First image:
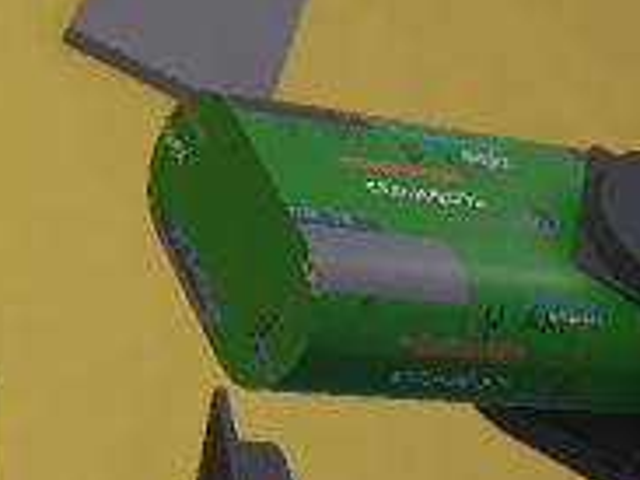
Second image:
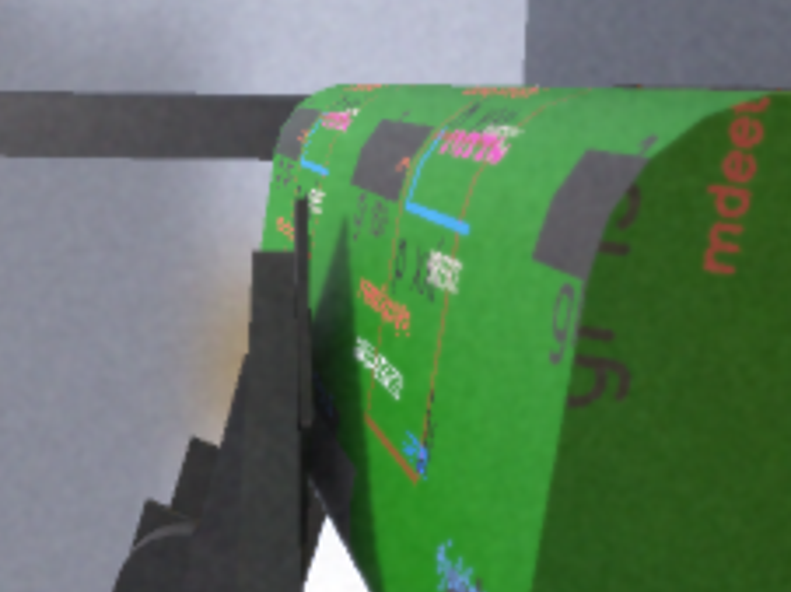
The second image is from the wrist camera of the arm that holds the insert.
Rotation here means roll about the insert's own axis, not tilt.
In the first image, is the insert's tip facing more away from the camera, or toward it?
Toward

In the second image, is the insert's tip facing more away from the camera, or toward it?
Away

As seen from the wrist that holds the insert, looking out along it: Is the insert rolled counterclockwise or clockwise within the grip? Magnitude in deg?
Clockwise, 8°

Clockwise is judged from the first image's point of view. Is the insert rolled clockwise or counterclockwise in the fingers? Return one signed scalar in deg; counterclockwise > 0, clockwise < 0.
8

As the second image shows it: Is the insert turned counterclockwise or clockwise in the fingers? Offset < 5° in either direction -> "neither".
Clockwise

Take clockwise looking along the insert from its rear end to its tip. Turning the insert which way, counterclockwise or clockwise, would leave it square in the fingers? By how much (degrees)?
Counterclockwise, 8°
